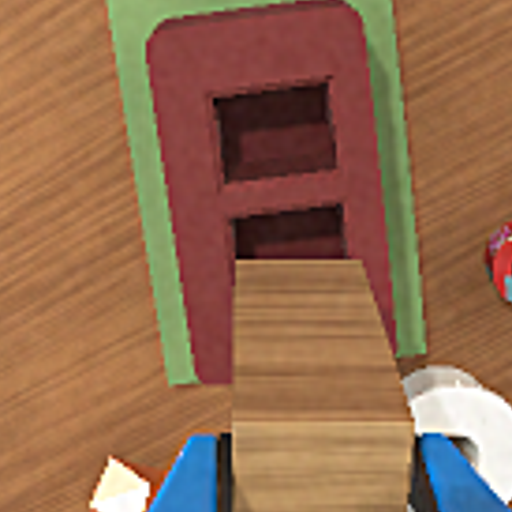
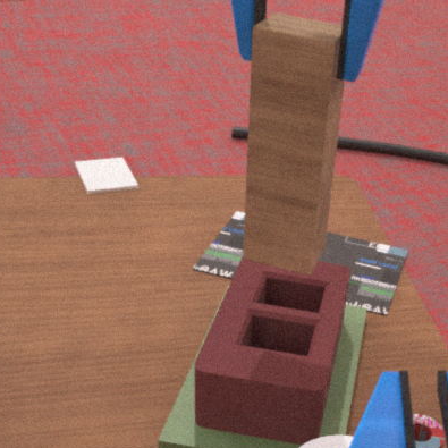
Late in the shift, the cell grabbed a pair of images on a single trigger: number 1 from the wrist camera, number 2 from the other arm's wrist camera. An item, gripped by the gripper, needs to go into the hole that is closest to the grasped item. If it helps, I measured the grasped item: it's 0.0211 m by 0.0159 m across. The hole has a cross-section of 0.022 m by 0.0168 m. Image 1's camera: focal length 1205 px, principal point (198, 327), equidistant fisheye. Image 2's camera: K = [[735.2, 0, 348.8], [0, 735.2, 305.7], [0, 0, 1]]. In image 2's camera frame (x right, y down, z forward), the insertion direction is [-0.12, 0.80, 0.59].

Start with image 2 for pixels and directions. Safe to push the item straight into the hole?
Not yet. Roll the item 7° counterclockwise, as seen from its tail end. Then guide it straight in.
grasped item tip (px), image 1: (297, 304)
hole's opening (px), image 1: (291, 254)
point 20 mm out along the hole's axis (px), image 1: (296, 287)
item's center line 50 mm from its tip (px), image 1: (314, 423)
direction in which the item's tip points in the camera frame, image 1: [0.03, -0.33, 0.94]
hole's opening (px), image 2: (279, 331)
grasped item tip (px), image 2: (284, 254)
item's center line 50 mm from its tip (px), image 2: (297, 96)
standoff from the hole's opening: 30.0 mm
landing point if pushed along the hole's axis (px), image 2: (278, 331)
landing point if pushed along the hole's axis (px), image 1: (290, 253)
